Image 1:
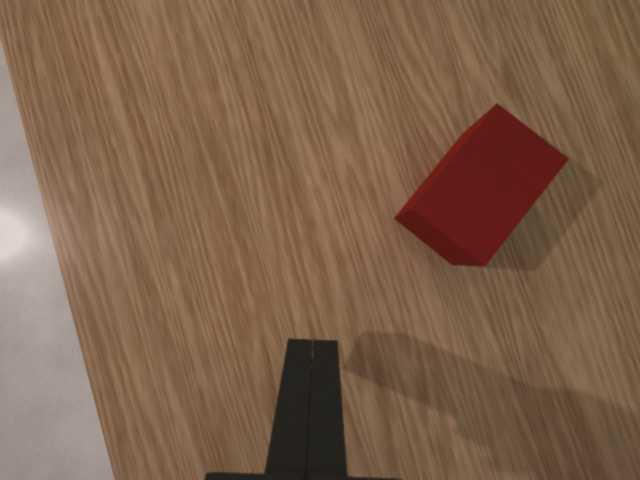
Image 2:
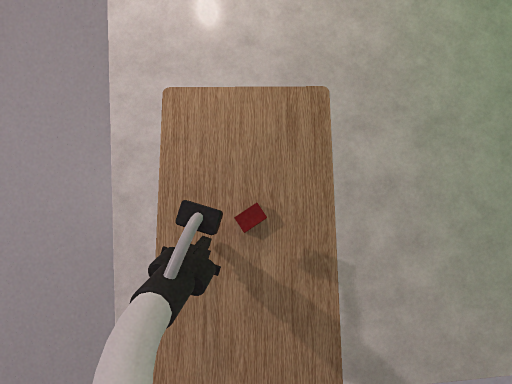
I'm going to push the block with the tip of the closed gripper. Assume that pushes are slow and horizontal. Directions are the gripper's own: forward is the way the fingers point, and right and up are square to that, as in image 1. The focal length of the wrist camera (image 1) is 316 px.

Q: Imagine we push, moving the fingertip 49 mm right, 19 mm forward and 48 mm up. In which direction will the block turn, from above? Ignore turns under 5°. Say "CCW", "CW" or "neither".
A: neither
